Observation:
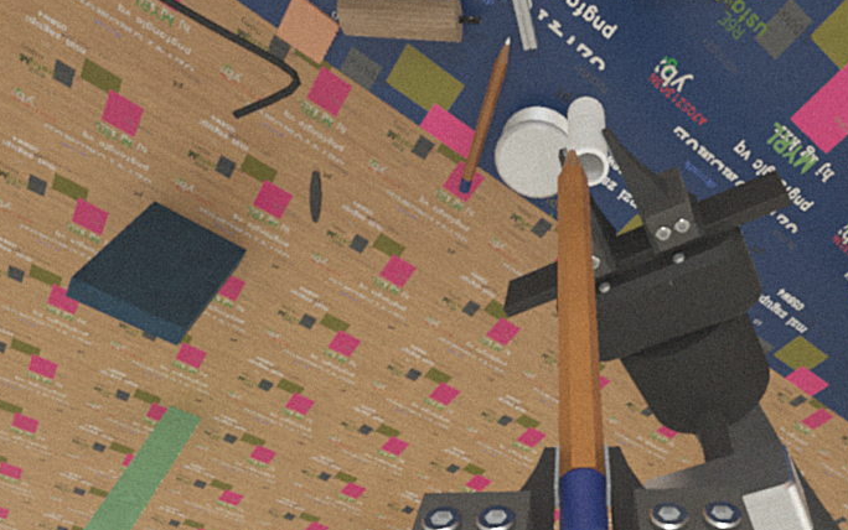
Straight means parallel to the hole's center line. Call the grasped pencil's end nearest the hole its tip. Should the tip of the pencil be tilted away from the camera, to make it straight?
Yes
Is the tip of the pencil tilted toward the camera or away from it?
toward
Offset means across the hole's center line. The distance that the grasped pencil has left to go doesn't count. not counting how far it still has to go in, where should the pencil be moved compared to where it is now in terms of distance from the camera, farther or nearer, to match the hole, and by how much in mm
farther, 13.7 mm
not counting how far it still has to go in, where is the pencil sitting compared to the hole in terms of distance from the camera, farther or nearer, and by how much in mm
nearer, 13.7 mm
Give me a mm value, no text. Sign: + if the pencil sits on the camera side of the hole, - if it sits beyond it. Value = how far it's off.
13.7
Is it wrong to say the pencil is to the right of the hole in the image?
Yes
